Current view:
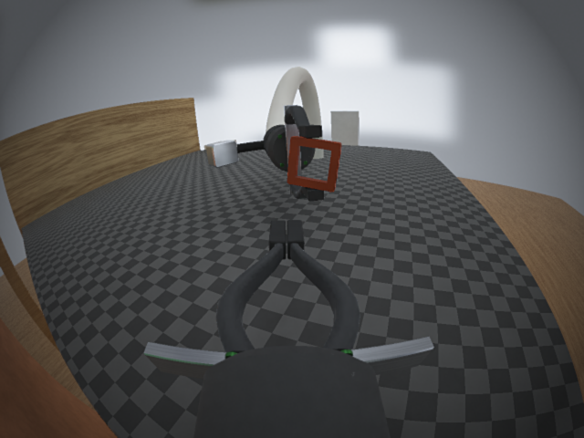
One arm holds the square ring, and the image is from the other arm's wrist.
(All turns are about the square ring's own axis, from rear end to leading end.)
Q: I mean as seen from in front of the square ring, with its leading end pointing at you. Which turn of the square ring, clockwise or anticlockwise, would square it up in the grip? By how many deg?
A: Anticlockwise, 9°
